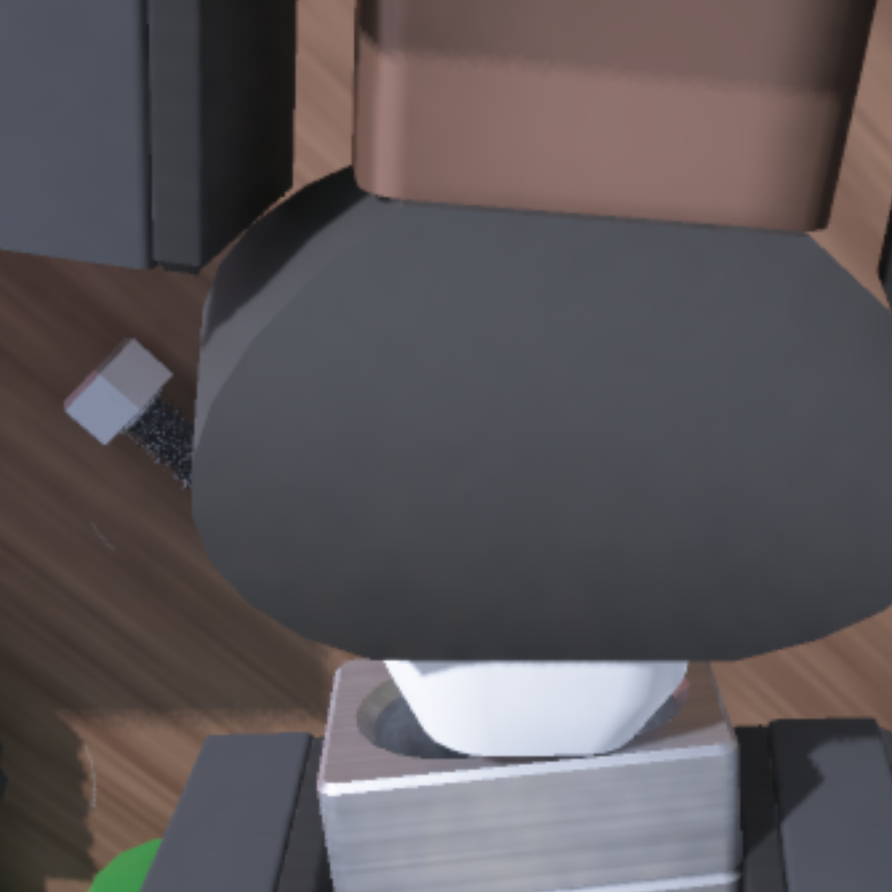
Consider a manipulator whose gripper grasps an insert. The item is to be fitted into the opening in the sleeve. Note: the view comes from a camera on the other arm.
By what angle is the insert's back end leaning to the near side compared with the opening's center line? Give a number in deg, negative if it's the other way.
+5.5
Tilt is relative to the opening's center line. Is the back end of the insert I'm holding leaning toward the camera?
Yes.
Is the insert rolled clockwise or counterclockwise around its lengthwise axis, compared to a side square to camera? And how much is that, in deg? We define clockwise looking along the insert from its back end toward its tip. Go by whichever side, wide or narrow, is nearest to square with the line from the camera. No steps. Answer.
12.9° counterclockwise
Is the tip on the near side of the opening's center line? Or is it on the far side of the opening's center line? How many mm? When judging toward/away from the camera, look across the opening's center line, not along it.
4.7 mm to the near side
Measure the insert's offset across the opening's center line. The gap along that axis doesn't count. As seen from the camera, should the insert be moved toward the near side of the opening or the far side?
far
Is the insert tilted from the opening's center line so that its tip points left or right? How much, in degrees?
10.3° left
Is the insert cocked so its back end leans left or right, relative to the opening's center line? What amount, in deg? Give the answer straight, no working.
10.3° right
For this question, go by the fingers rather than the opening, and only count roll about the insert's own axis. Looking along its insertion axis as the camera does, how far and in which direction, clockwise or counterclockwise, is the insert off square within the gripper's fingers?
It's 15.2° counterclockwise off square in the fingers.
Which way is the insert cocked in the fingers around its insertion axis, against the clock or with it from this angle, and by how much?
Against the clock, 15.2°
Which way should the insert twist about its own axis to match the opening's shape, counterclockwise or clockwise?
Clockwise
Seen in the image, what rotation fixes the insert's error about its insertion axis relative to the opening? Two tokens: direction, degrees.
clockwise 6.7
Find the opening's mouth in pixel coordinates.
[523, 698]
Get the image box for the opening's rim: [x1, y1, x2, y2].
[373, 652, 673, 751]
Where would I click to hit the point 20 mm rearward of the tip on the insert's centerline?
[572, 354]
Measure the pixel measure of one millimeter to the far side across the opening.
8.2
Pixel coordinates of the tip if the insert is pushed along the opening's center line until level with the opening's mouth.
[530, 738]
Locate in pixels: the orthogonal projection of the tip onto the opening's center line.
[521, 679]
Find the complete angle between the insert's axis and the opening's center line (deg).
11.7
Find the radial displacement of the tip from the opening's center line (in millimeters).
4.7
